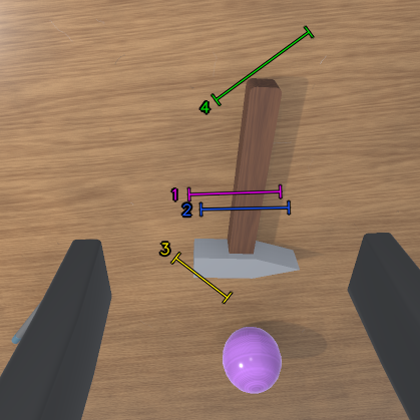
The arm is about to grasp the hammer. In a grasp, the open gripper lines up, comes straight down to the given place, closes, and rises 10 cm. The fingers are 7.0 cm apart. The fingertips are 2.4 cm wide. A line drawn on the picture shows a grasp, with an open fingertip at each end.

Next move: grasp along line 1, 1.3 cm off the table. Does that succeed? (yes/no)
yes
